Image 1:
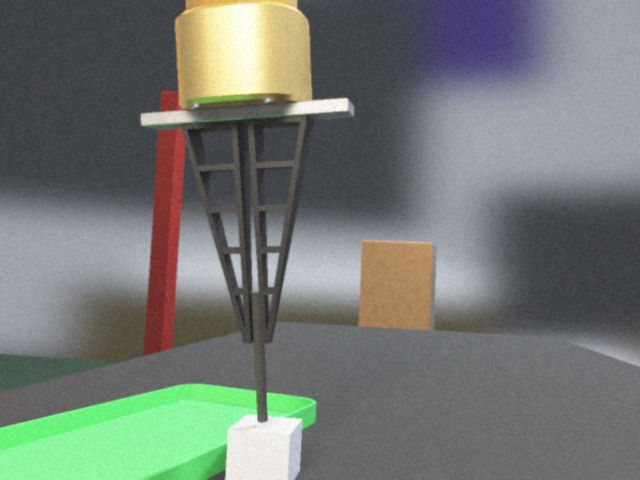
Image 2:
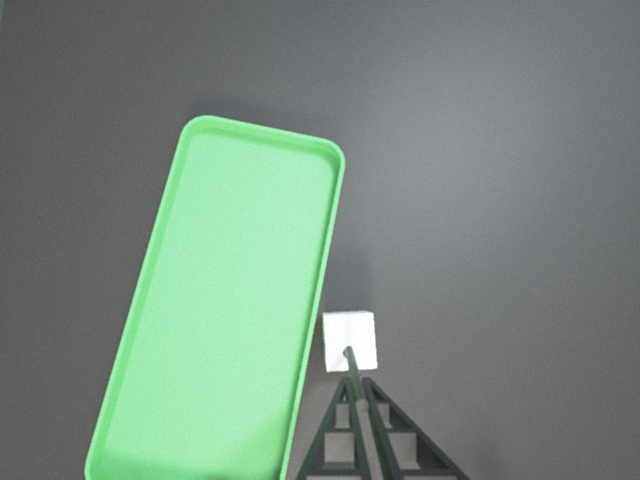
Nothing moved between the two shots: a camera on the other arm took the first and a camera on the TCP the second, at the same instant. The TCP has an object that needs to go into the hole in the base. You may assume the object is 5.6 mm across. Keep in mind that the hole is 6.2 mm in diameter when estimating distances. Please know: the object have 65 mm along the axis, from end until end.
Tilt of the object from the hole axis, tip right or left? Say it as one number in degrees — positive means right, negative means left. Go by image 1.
5.5

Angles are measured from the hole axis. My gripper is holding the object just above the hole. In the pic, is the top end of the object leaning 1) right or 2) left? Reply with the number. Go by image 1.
2

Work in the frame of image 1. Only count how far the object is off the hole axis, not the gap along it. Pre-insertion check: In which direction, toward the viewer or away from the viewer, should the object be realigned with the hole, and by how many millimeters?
Toward the viewer, 2.0 mm

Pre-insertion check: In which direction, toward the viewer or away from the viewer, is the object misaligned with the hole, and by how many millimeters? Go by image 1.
Away from the viewer, 2.0 mm

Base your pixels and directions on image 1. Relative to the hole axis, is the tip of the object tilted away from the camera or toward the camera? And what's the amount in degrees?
away, 7.8°

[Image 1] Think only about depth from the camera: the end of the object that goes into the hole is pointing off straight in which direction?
Away from the camera
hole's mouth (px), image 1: [259, 426]
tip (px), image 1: [262, 420]
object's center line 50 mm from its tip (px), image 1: [258, 323]
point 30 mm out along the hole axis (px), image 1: [262, 366]
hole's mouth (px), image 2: [347, 352]
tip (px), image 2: [349, 349]
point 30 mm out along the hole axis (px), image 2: [354, 363]
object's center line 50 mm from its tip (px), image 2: [357, 388]
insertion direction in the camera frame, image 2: [-0.05, 0.16, 0.99]
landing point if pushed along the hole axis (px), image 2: [348, 349]
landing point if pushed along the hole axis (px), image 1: [262, 425]

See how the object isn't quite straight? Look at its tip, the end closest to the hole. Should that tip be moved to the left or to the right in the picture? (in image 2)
Left

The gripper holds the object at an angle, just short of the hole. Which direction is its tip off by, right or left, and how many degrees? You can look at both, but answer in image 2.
Right, 3.0 degrees
